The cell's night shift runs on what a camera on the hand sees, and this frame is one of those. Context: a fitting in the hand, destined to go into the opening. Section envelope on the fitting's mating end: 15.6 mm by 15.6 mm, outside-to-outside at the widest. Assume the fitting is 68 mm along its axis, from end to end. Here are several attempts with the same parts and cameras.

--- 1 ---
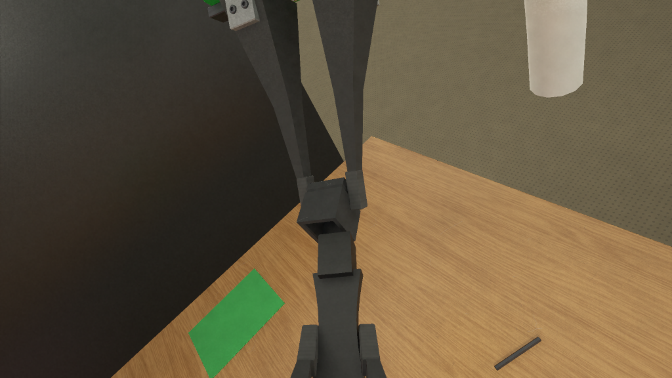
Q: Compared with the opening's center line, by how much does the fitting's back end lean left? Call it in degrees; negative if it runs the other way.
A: -11.0
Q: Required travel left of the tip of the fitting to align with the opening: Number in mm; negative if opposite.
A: 6.5
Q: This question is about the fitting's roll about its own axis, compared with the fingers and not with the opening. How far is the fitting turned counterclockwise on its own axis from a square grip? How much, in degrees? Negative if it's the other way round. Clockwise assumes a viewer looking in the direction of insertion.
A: 10.5
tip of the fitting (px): (337, 240)
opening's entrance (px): (326, 231)

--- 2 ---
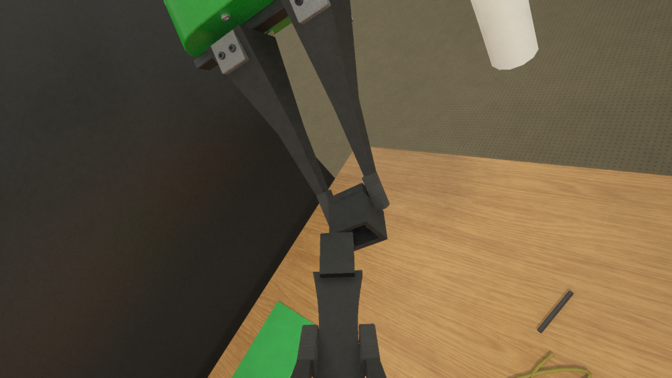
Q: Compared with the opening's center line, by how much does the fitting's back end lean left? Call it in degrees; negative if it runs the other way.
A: 1.5
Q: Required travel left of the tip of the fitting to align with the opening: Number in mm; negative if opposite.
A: -11.0
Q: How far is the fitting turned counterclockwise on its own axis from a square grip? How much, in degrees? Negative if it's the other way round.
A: 2.4
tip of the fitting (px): (337, 240)
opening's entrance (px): (358, 237)

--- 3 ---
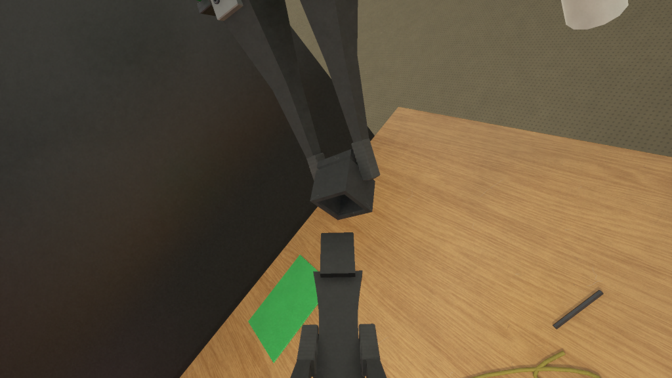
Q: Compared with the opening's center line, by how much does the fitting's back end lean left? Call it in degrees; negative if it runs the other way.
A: -7.9
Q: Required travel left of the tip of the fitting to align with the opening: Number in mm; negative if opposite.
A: 0.7
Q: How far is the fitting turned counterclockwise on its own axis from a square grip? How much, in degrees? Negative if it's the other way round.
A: 0.0
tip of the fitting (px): (337, 240)
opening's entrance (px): (341, 206)
